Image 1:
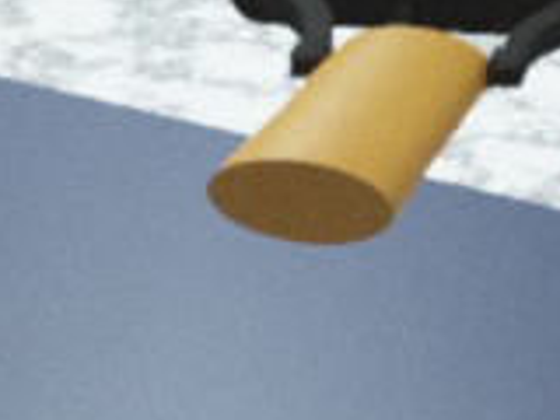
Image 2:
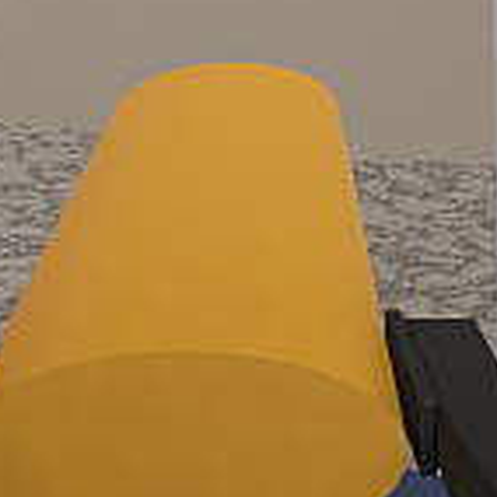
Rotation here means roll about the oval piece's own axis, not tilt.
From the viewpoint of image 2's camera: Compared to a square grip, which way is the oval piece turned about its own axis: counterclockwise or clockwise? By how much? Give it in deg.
counterclockwise, 4°
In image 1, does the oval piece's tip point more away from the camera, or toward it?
toward
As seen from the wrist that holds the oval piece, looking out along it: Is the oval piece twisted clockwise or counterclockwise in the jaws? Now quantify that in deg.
counterclockwise, 4°
